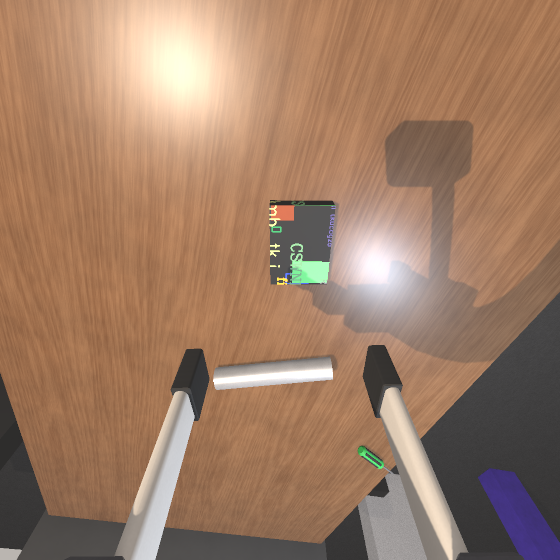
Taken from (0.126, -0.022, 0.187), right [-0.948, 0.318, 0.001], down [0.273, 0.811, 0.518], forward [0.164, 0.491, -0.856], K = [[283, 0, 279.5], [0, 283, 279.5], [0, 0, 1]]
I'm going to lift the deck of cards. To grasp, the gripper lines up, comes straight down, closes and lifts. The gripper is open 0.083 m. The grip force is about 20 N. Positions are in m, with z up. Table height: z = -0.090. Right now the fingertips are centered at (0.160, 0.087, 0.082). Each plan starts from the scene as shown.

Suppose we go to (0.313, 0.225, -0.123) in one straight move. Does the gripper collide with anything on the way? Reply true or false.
true

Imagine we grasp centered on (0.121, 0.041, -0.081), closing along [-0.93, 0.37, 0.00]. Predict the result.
The fingers miss it, and close on air.

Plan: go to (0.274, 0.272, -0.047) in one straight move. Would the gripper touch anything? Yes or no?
No

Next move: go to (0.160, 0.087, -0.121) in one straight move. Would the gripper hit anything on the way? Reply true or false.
true

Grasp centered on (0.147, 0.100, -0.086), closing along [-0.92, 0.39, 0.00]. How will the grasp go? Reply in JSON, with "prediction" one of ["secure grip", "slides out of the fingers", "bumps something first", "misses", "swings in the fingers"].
{"prediction": "secure grip"}

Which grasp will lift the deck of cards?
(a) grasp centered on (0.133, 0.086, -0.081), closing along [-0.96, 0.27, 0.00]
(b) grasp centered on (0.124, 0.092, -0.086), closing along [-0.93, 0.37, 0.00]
(a)

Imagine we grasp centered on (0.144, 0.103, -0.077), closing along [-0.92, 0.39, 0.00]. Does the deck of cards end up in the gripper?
Yes.

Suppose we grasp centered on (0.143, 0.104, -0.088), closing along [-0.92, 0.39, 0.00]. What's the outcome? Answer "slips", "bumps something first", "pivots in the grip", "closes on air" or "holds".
holds

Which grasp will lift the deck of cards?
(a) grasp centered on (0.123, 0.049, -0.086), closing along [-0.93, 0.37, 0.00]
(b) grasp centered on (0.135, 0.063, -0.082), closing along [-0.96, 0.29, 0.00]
(b)

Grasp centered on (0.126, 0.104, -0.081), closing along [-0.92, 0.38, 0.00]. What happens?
A finger hits the deck of cards on the way in.

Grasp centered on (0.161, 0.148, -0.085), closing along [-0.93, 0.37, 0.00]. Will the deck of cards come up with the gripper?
No.
